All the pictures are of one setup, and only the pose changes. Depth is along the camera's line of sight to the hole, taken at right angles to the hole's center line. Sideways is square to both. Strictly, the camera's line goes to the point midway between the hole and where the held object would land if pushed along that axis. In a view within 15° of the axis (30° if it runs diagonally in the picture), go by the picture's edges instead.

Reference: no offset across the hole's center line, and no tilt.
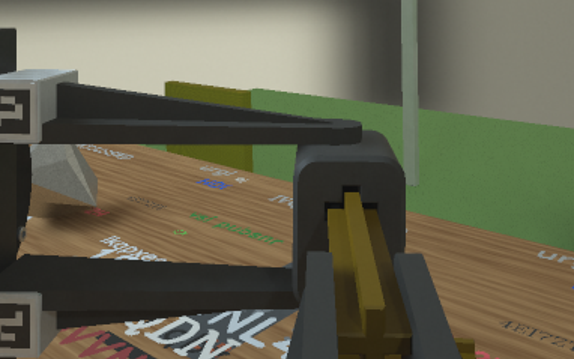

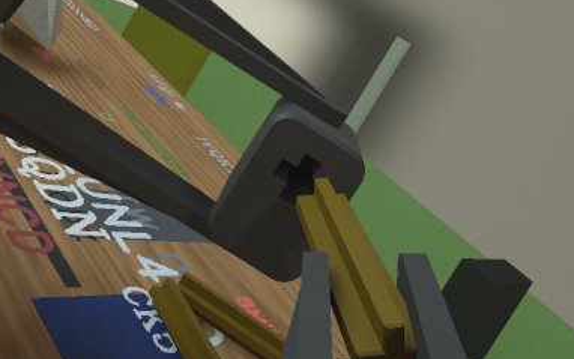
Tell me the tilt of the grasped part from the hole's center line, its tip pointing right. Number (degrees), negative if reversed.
-10
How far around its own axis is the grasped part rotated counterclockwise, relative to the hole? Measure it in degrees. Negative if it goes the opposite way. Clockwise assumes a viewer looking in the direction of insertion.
+32
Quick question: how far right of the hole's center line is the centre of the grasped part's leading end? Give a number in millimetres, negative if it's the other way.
+5
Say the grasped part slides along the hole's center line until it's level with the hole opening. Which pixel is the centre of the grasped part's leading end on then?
[319, 194]

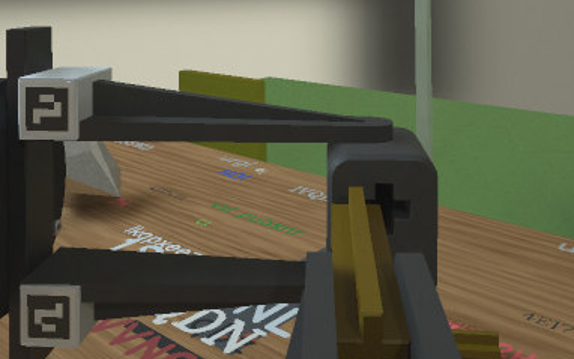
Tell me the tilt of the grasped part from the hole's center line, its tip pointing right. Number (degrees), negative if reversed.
0
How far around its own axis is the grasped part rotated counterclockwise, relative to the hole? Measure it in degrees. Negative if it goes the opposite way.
0
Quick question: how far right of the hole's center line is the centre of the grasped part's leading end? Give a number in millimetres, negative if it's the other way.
-7
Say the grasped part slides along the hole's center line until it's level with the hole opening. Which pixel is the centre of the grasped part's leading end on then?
[354, 203]

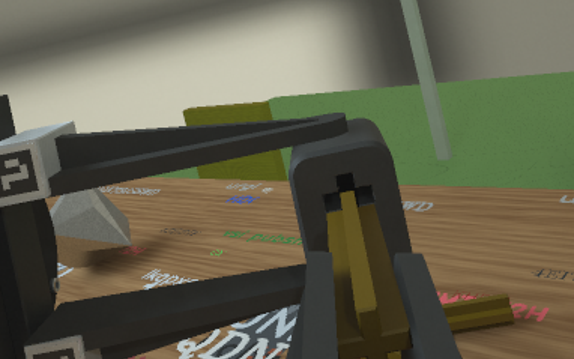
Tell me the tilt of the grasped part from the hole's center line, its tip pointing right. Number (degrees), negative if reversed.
0
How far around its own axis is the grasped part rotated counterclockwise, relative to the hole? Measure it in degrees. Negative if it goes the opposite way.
0
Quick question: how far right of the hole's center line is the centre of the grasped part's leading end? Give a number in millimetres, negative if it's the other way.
0
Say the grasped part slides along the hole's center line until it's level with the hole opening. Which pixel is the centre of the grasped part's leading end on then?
[349, 199]

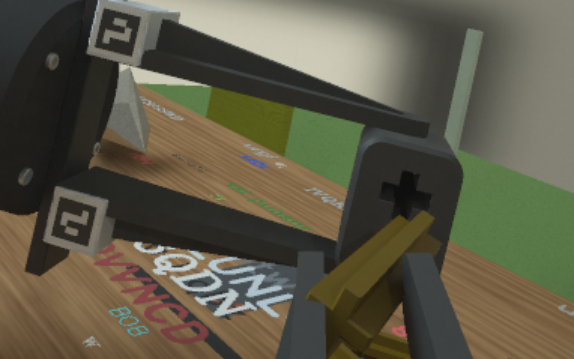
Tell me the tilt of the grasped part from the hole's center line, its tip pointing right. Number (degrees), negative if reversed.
+14
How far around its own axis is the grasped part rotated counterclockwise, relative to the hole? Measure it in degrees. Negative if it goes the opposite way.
-15
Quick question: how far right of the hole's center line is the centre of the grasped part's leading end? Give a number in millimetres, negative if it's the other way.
+1
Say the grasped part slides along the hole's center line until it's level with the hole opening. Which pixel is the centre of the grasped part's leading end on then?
[414, 216]

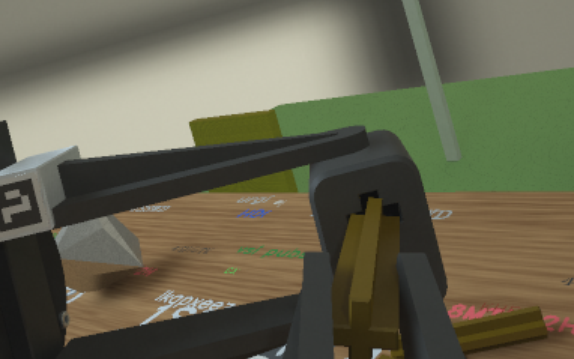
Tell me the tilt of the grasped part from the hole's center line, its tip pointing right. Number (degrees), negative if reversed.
+7
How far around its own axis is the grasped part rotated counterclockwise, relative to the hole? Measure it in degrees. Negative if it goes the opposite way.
-15
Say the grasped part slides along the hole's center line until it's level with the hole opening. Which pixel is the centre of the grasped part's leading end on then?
[374, 220]

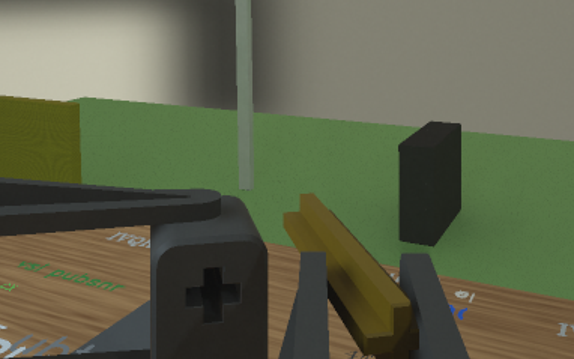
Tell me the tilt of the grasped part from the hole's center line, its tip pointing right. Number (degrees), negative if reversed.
0
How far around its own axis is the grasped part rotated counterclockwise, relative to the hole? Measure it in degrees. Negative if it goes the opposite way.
0
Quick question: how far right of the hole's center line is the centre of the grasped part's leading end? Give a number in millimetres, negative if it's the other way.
+28
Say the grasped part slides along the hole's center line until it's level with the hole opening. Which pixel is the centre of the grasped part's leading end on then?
[304, 214]
